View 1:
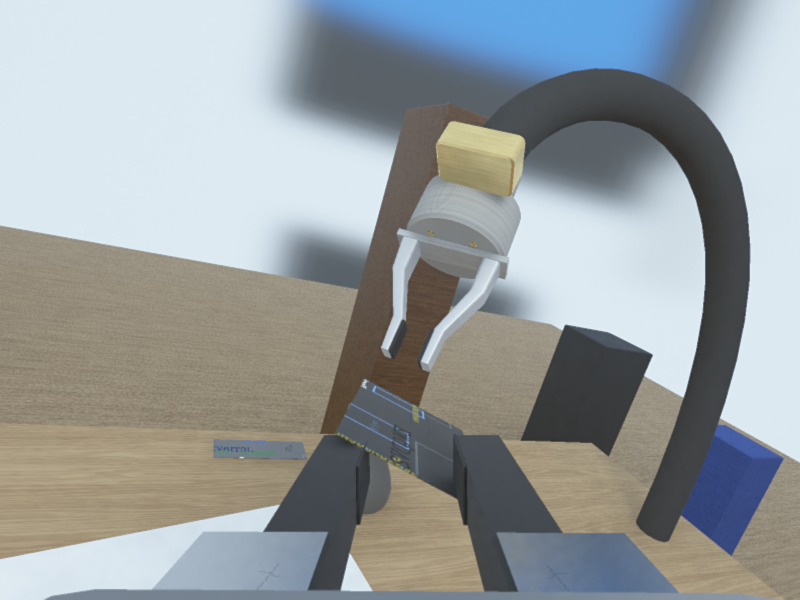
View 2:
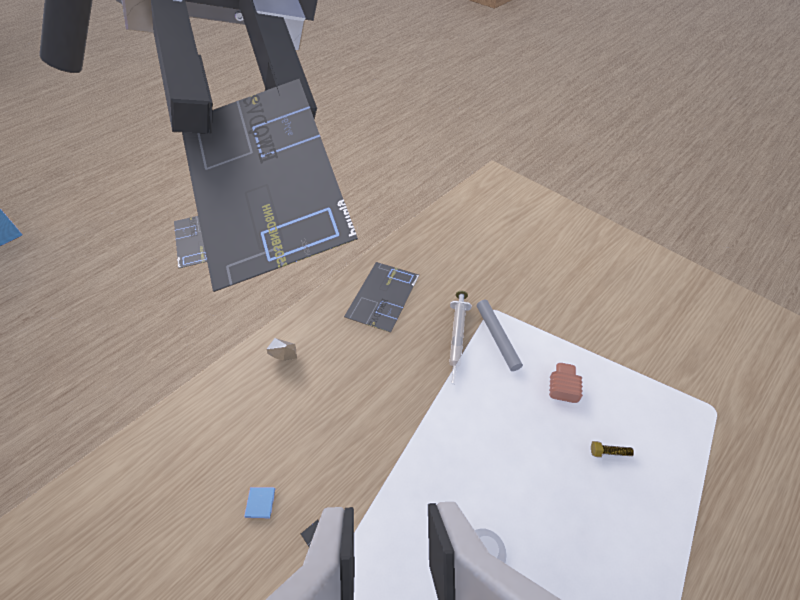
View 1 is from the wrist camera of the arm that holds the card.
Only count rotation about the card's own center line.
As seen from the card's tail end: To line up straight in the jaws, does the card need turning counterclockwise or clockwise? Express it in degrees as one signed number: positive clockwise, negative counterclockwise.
-28.2

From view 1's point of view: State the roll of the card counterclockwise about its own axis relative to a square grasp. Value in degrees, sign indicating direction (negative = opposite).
-28.2

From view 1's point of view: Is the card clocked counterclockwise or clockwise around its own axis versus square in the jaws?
clockwise
